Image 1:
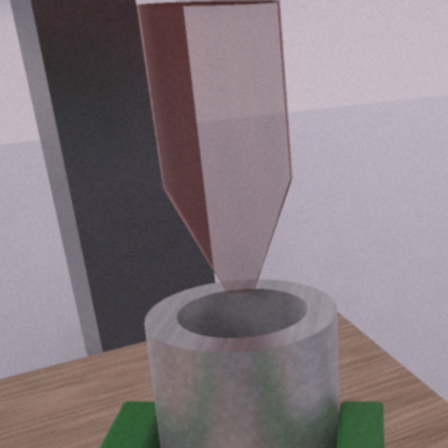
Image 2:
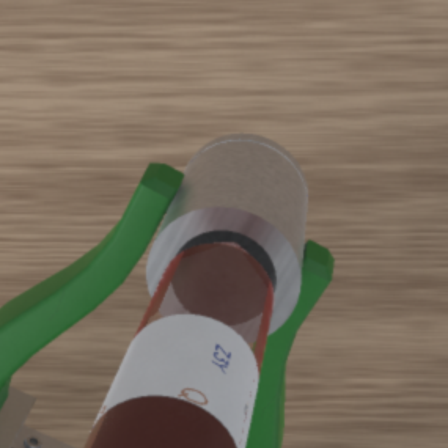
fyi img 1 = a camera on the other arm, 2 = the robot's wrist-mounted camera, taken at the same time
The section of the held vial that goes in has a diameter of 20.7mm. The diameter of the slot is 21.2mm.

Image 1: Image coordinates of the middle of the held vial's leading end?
(240, 288)

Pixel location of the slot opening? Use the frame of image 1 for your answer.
(243, 311)

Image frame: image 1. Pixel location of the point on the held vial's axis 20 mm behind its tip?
(228, 172)

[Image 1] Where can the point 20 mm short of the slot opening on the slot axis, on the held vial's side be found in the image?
(234, 191)

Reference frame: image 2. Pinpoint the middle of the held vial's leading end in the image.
(230, 253)

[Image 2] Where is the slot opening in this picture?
(223, 278)

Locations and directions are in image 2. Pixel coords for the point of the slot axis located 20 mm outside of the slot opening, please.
(211, 326)

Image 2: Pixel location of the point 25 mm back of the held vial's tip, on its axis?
(211, 313)

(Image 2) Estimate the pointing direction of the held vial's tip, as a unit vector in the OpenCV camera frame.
[0.04, -0.44, 0.89]

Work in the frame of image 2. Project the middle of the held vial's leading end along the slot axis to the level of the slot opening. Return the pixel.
(231, 250)

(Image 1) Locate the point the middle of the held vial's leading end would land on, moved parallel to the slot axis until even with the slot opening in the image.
(241, 297)

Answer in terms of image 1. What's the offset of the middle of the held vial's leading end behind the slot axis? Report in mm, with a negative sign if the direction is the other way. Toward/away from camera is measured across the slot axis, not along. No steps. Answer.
6.5

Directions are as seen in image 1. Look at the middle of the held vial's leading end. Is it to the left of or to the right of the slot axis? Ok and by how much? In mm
0.2 mm left

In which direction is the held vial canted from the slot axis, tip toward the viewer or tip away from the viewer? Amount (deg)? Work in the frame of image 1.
1° away

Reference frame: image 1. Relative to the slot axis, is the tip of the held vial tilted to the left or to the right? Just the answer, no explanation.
Right
